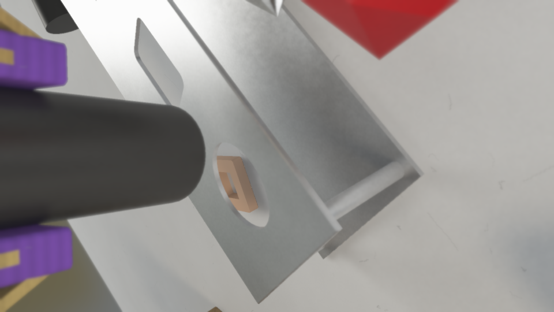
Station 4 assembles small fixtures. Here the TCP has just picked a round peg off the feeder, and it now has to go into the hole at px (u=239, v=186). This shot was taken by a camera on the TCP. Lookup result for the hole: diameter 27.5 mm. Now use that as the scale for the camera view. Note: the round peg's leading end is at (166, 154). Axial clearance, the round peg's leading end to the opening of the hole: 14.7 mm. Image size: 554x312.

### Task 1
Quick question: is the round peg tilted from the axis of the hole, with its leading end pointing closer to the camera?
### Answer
No
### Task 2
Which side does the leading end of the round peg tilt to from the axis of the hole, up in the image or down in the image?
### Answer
Down
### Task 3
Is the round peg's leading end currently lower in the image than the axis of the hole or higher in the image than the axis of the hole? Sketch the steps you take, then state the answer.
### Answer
Leading end at (166, 154), hole at (239, 186)
Gap along the axis ≈ 14.7 mm
Pushed straight in, it lands at (210, 135)
Its miss has a component of 58.6 px up in the image
Scale that way ≈ 3.43 px/mm
Offset = 58.6 / 3.43 = 17.1 mm
Answer: Higher
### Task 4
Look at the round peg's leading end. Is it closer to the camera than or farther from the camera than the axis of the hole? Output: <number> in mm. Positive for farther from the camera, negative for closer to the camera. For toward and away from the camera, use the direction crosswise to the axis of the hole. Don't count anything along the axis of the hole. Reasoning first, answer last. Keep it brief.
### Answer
Leading end at (166, 154), hole at (239, 186)
Gap along the axis ≈ 14.7 mm
Pushed straight in, it lands at (210, 135)
Its miss has a component of 4.5 px farther from the camera
Scale that way ≈ 1.49 px/mm
Offset = 4.5 / 1.49 = 3.0 mm
Answer: 3.0
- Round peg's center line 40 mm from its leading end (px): (32, 157)
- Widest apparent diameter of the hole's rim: 95 px
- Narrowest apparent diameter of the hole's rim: 42 px
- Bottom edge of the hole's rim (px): (259, 229)
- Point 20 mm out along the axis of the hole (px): (179, 217)
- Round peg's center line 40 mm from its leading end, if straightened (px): (14, 218)
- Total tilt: 34 deg
